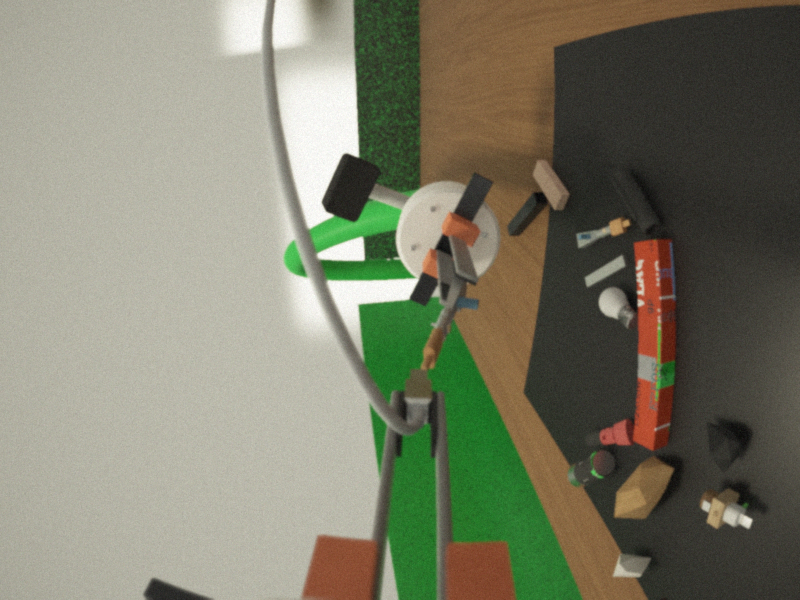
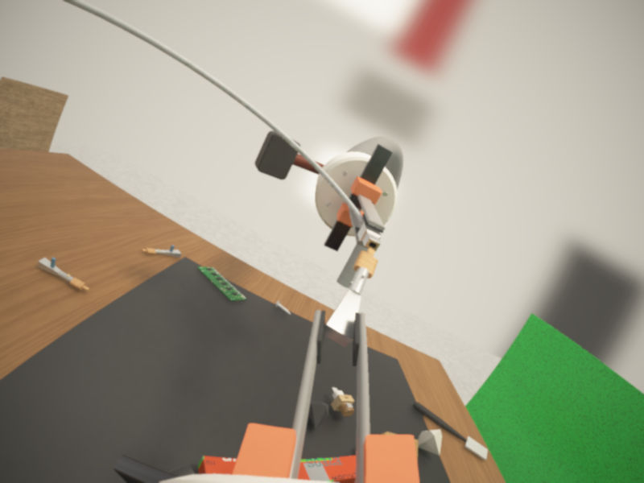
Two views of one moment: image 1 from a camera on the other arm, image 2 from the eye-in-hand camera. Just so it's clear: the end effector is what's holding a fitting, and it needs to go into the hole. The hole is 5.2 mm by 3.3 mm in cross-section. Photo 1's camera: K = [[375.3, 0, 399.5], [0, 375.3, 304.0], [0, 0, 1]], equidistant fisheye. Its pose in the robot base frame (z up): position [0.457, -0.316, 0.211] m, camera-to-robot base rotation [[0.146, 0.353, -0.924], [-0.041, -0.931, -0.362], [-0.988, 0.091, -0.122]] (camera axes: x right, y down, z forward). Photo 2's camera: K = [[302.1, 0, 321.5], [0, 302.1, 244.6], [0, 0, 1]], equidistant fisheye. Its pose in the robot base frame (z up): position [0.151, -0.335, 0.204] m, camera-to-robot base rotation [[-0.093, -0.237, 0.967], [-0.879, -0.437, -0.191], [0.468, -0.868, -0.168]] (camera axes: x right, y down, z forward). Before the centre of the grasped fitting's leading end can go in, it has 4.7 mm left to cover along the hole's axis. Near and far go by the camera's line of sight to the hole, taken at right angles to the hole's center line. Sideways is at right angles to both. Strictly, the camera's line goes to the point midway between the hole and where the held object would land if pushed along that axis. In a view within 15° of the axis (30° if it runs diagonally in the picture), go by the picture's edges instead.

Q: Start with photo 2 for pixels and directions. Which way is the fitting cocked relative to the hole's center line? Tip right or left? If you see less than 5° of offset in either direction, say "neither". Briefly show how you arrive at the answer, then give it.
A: Tip at [371, 250]
50 mm back along its center line: [349, 305]
If it were straight, that would be at [386, 296]
The difference has a component of 38.6 px left
At about 2.09 px/mm, that's 38.6 / 2.09 = 18.5 mm
Its back end leans asin(18.5 / 50) = 22° that way, so its tip points right
So: Right
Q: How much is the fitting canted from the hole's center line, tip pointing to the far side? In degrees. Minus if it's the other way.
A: -1
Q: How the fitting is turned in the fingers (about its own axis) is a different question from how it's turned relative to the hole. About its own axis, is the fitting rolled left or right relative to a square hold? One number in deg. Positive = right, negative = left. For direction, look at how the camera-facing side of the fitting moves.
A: +25
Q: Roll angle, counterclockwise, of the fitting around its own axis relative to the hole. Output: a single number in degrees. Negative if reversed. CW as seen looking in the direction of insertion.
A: -1
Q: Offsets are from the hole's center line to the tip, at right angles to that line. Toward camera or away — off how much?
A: 0.9 mm away from the camera.
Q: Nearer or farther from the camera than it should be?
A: farther
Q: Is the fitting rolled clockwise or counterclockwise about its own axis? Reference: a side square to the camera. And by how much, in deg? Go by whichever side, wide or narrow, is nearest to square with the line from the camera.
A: Unclear from this view: somewhere between 38° clockwise and 2° clockwise. I'd look again from closer, or from another side.
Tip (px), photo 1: [423, 370]
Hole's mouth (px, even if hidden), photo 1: [418, 377]
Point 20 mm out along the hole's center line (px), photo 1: [419, 354]
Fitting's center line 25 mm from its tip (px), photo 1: [439, 333]
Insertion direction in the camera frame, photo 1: [-0.06, 0.36, -0.93]
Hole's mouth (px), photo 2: [372, 245]
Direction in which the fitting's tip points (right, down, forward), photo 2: [0.34, -0.52, 0.78]
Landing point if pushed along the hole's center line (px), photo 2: [370, 247]
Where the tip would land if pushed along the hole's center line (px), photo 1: [423, 376]
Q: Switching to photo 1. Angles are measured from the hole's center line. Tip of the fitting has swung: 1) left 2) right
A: 1
